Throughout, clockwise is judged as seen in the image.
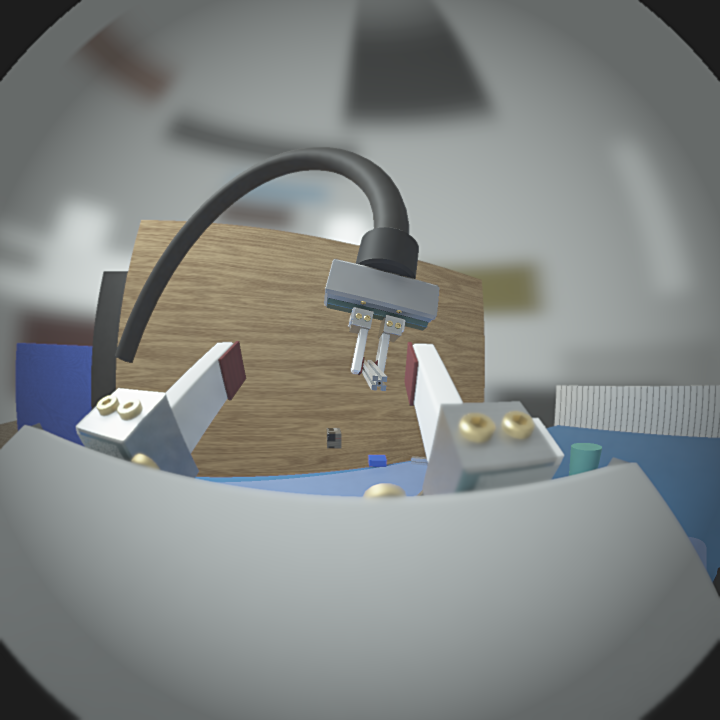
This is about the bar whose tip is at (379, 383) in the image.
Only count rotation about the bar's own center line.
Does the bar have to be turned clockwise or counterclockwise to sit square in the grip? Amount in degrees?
8 degrees clockwise
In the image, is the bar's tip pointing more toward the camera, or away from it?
Toward
